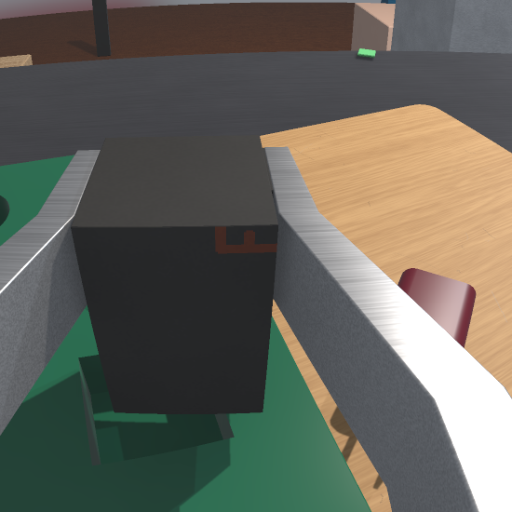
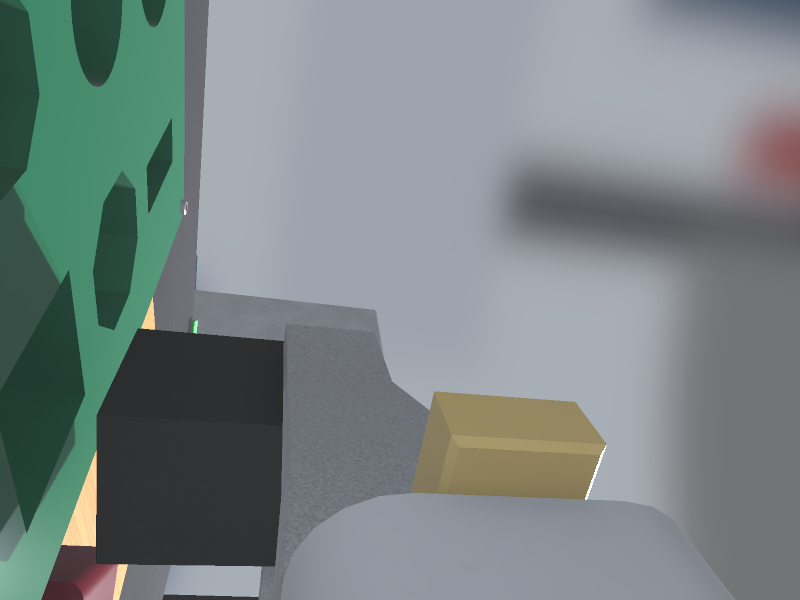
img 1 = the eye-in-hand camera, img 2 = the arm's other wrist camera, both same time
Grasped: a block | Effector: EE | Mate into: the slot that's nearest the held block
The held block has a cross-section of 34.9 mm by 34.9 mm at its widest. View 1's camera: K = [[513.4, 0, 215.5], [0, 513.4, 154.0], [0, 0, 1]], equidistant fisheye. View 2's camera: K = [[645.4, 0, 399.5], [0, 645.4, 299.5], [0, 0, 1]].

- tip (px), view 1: [189, 359]
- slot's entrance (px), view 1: [150, 396]
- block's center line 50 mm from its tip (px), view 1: [179, 195]
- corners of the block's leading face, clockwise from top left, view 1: [129, 312], [252, 311], [262, 412], [114, 412]
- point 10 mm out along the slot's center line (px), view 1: [145, 375]
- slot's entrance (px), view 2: [48, 398]
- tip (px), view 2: [118, 438]
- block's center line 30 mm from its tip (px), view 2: [262, 445]
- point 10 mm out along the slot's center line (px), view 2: [102, 402]
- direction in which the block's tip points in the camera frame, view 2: [-0.97, -0.10, -0.22]
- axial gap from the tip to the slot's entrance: 12 mm
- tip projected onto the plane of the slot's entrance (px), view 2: [57, 434]
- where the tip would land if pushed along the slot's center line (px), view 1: [191, 385]
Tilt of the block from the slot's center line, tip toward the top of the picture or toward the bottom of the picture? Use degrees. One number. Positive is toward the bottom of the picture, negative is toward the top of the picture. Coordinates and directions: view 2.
+1
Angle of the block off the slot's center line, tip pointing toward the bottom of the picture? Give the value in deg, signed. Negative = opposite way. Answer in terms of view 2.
+1
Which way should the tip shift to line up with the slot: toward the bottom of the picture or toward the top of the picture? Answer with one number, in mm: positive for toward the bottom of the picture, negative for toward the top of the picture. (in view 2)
-7
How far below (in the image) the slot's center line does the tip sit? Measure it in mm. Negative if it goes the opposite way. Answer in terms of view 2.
+7
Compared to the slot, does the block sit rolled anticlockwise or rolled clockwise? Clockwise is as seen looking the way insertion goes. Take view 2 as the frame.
clockwise
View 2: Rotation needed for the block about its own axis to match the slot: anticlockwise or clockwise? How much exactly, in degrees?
anticlockwise, 15°
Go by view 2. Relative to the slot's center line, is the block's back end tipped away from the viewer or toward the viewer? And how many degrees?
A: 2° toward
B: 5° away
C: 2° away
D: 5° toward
C
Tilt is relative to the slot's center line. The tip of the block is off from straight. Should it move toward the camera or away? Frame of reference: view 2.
away
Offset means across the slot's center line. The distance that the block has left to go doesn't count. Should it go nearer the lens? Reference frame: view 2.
Yes
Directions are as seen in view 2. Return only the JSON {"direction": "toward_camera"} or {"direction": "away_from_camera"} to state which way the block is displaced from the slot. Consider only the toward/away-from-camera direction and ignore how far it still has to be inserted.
{"direction": "away_from_camera"}
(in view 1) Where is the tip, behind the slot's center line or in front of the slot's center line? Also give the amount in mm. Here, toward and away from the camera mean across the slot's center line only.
behind, 2 mm
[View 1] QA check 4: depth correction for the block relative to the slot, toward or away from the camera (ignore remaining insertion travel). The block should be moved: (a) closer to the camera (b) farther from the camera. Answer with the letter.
a
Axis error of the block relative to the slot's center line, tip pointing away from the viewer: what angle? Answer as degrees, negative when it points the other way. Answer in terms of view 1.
-2
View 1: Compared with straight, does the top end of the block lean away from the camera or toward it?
away
